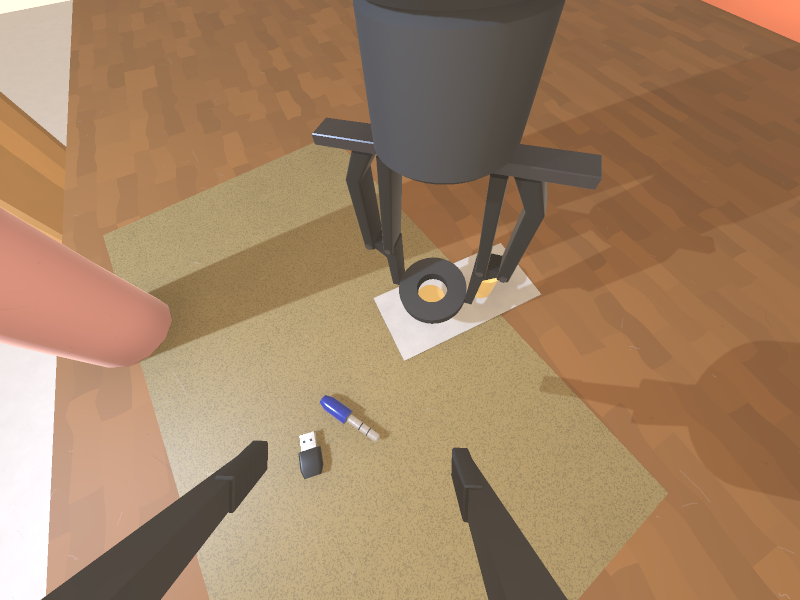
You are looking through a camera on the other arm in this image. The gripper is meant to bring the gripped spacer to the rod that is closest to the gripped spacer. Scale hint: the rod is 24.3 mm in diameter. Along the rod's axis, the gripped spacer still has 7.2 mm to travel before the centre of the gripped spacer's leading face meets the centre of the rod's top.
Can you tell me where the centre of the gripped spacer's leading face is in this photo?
(432, 292)
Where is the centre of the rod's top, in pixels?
(430, 296)
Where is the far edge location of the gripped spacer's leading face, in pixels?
(437, 263)
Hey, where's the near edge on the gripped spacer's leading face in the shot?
(427, 323)
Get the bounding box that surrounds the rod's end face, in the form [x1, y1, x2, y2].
[417, 284, 444, 309]
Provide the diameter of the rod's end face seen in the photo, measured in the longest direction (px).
28 px
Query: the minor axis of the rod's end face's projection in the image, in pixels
24 px
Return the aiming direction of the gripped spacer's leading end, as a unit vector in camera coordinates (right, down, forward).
[0.16, 0.32, 0.93]
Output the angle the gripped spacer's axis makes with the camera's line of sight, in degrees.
20°
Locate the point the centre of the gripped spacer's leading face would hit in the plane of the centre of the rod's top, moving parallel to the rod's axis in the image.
(432, 296)
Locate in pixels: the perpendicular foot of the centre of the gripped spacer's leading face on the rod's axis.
(431, 293)
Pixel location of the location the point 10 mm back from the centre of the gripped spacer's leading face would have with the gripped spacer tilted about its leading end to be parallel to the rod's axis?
(433, 287)
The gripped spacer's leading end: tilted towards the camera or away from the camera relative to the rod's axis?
Away
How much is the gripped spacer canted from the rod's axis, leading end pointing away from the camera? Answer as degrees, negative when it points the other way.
8
